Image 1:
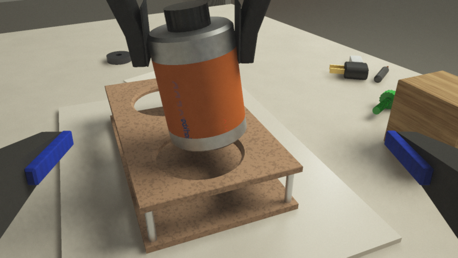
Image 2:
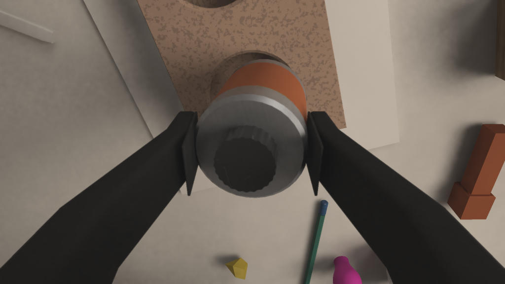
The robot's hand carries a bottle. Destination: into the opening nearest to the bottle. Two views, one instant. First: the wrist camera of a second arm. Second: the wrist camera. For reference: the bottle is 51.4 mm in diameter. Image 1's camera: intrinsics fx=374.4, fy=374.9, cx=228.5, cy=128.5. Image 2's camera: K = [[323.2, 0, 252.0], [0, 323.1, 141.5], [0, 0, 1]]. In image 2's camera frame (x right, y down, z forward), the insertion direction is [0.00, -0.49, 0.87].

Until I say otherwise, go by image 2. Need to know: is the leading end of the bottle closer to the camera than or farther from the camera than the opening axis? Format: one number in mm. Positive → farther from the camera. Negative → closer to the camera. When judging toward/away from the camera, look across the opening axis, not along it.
-2.8
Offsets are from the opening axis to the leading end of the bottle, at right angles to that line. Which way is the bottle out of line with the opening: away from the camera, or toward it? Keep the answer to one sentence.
It is out of line toward the camera.
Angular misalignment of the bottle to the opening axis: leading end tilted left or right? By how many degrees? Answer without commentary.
7 degrees right
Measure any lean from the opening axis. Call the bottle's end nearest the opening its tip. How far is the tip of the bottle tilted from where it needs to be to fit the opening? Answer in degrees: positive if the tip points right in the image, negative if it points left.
+7°
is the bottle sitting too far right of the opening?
yes
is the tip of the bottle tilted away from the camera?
yes
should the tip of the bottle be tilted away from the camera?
no
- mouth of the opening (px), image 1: x=198, y=151
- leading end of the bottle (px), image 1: x=209, y=133
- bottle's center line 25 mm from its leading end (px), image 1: x=202, y=99
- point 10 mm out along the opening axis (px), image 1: x=198, y=139
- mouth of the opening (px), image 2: x=252, y=96
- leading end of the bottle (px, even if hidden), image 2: x=264, y=99
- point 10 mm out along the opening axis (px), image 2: x=252, y=102
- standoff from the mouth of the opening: 12.3 mm
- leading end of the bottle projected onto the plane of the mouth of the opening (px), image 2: x=264, y=92
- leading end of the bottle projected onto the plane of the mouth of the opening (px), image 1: x=209, y=148
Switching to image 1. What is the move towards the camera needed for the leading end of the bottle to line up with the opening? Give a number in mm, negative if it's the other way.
3.3
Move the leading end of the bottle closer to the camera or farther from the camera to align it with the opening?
closer
